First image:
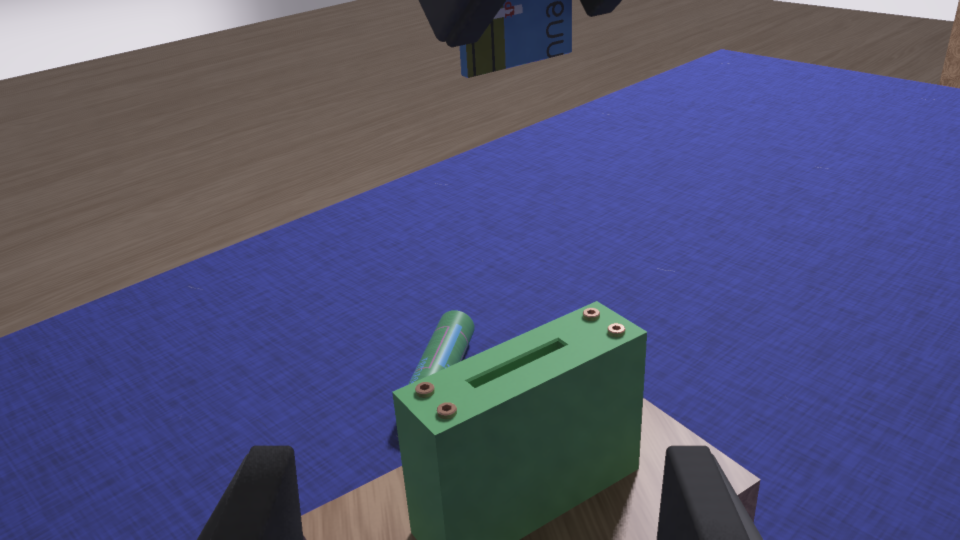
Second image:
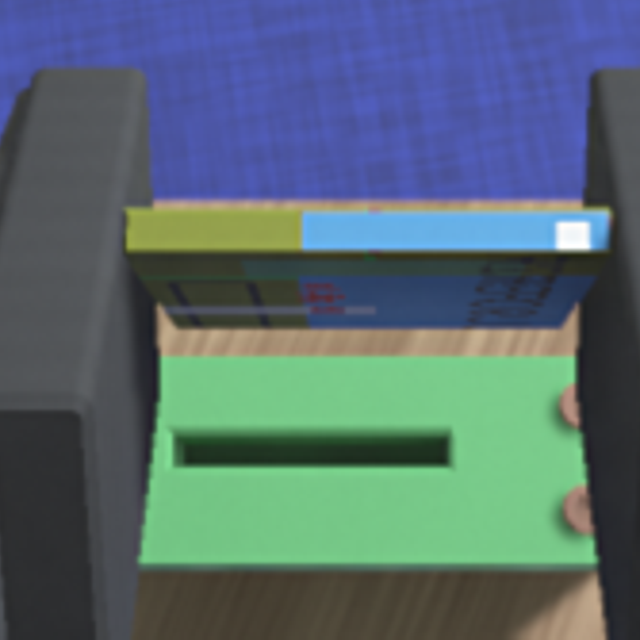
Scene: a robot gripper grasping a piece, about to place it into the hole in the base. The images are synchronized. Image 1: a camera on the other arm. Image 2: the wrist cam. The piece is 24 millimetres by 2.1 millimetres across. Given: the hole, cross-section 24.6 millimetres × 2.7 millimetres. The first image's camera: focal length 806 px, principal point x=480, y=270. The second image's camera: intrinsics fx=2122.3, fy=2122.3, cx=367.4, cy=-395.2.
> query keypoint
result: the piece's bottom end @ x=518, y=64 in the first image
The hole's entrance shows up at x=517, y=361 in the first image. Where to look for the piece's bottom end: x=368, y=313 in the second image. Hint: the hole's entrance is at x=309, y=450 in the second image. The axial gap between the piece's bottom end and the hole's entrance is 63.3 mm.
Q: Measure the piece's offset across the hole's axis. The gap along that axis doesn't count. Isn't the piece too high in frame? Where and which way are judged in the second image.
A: Yes

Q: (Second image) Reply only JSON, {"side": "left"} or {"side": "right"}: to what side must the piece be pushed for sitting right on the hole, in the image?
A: {"side": "left"}

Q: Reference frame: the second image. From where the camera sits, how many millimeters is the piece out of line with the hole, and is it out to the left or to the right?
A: 5.4 mm, to the right

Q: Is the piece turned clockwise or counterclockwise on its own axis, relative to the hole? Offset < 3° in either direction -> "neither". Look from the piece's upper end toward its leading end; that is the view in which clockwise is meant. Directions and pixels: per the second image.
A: neither
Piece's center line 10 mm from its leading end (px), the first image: x=516, y=8
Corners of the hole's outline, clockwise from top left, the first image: x=467, y=380, x=557, y=339, x=565, y=344, x=474, y=386
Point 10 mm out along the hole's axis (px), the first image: x=516, y=323
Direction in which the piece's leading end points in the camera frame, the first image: [0.05, 0.87, 0.49]
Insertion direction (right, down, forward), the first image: [0.05, 0.87, 0.49]
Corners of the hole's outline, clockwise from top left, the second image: x=172, y=434, x=447, y=434, x=448, y=466, x=171, y=466
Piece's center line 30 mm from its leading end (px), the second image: x=367, y=237
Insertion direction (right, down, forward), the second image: [0.00, 0.43, 0.90]
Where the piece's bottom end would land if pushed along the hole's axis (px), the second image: x=370, y=402
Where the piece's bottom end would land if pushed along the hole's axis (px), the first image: x=526, y=344
